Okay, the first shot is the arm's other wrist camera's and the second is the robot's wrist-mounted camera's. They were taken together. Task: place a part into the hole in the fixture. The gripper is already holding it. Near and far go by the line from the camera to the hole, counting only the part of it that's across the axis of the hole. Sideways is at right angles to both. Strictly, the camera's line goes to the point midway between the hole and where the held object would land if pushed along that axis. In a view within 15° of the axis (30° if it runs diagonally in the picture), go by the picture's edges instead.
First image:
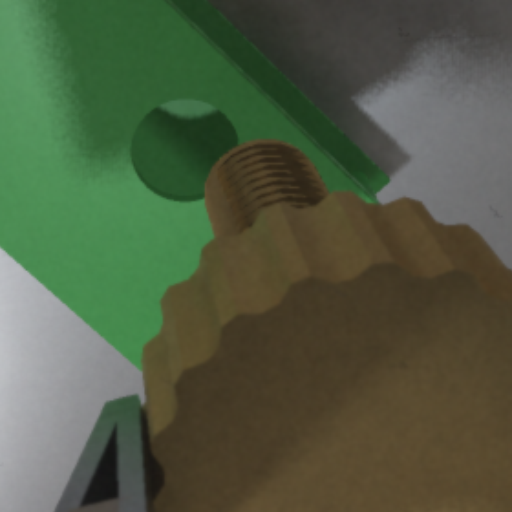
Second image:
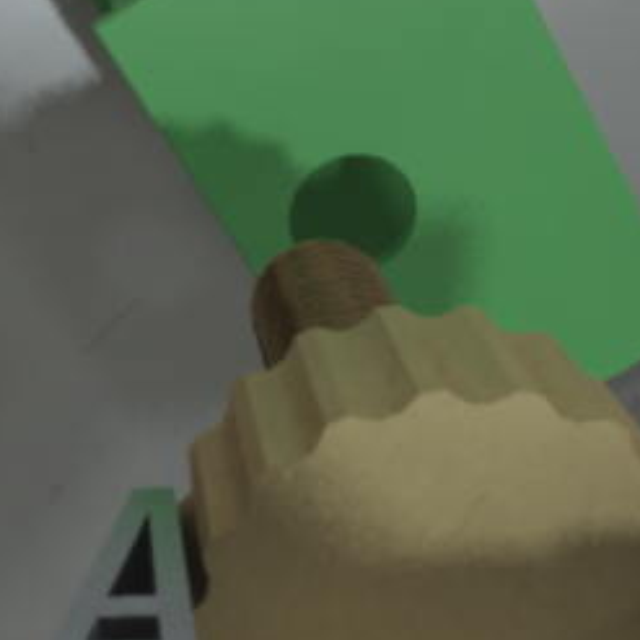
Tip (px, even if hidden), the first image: (261, 191)
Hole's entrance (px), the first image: (185, 151)
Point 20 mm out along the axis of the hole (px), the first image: (187, 188)
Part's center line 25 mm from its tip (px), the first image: (288, 255)
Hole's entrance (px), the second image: (352, 215)
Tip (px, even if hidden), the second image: (317, 301)
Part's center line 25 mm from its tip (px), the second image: (349, 378)
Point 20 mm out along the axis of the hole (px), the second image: (385, 263)
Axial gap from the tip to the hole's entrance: 30.7 mm
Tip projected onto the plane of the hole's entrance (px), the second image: (275, 222)
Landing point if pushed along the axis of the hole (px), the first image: (248, 133)
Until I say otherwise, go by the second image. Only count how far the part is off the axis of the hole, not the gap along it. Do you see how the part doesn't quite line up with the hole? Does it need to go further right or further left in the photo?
It needs to go further right.
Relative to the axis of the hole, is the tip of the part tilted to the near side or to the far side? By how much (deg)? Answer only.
4° to the far side
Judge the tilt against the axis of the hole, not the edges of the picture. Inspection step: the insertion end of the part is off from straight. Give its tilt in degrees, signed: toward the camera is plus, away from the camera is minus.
-4°
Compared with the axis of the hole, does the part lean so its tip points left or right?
Right
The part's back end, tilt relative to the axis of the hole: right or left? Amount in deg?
2° left
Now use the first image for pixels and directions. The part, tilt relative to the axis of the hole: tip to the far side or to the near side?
Near side
